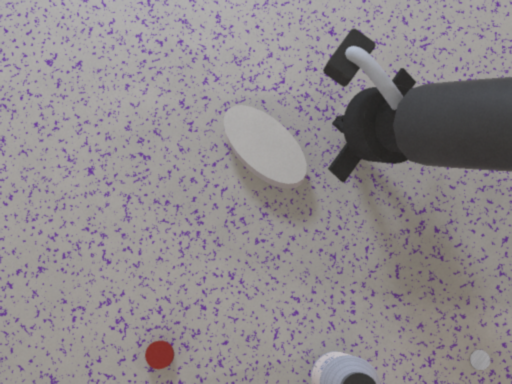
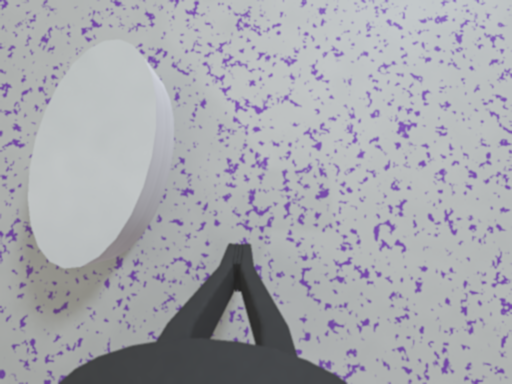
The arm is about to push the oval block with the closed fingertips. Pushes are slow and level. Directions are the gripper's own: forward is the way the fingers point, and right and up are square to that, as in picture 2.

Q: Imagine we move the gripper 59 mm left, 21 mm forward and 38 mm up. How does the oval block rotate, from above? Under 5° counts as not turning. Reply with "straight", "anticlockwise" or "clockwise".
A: straight

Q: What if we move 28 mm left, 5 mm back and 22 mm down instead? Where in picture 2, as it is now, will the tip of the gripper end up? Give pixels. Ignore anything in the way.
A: (185, 296)

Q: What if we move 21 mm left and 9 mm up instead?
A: (197, 241)

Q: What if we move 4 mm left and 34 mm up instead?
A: (229, 195)

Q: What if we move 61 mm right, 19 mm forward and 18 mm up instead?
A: (355, 210)

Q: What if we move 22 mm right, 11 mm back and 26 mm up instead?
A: (288, 222)
